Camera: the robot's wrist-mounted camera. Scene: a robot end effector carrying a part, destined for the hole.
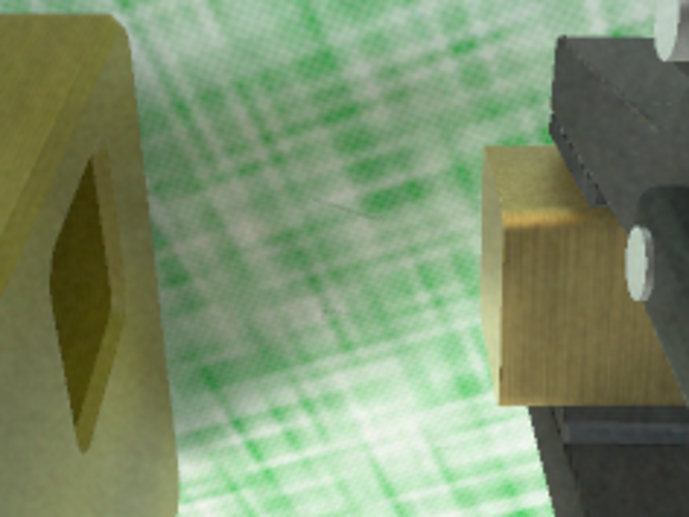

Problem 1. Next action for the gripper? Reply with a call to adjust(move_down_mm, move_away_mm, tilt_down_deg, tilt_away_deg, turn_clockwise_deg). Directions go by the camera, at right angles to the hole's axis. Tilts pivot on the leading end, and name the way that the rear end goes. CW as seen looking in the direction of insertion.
adjust(2.6, -3.8, 1, 2, -13)

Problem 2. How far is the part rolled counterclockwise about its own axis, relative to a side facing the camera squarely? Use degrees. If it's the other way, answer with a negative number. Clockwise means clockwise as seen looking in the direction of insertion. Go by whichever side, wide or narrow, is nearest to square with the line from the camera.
25.3
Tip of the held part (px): (490, 270)
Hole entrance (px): (93, 290)
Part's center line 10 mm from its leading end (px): (589, 269)
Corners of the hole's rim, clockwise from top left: (102, 140), (125, 305), (83, 450), (51, 271)
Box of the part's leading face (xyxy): [479, 140, 503, 415]
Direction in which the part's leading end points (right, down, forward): [-1.00, 0.02, 0.05]
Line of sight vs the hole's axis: 76.5 degrees
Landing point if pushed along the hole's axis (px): (103, 265)
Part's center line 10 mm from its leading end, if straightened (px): (589, 271)
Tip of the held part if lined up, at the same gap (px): (495, 296)
